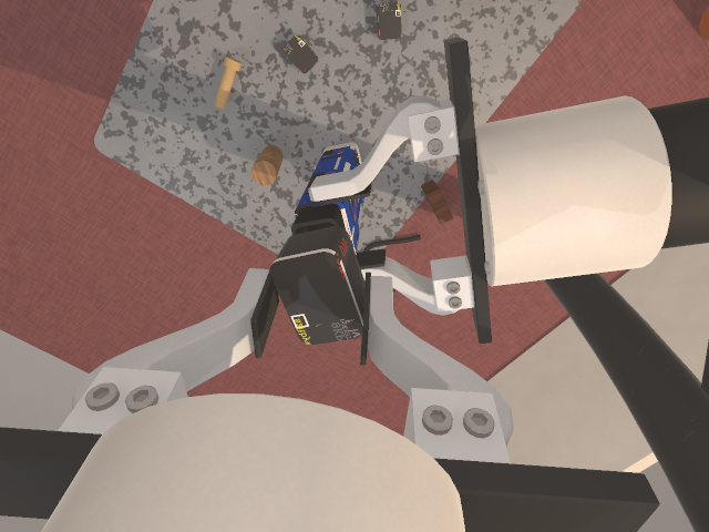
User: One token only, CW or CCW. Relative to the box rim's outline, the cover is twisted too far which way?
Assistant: CCW
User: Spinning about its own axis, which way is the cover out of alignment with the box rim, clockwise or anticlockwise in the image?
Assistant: It's out anticlockwise.
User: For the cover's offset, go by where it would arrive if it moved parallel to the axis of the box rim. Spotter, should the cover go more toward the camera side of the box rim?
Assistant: No
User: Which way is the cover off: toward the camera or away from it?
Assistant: Toward the camera, 11.2 mm.
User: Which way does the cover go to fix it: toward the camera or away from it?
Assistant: Away from the camera, 11.2 mm.
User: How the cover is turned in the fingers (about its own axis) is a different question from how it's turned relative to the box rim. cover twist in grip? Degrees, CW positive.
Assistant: -19.2°
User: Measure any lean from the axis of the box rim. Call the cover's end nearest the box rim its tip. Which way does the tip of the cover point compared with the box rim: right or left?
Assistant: Right
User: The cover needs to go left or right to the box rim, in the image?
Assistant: Left
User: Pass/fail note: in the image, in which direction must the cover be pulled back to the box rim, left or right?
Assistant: Left
